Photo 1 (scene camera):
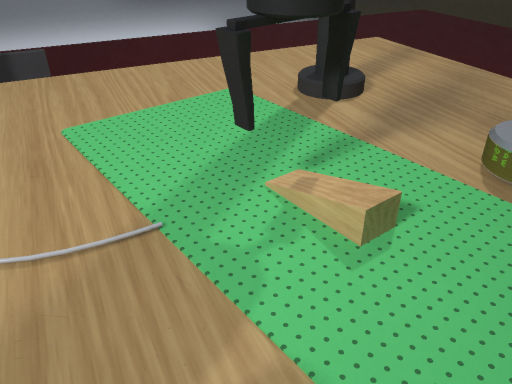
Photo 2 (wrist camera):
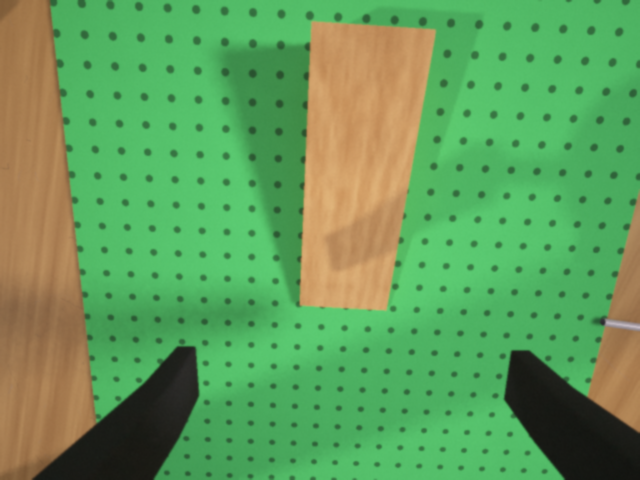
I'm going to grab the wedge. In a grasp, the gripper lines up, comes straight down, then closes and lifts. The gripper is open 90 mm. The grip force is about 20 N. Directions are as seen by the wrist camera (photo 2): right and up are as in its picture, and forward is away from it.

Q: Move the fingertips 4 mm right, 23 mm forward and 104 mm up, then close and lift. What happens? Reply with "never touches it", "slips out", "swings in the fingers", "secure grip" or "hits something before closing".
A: secure grip

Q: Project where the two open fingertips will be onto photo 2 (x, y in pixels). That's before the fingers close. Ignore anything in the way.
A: (229, 52) and (486, 55)
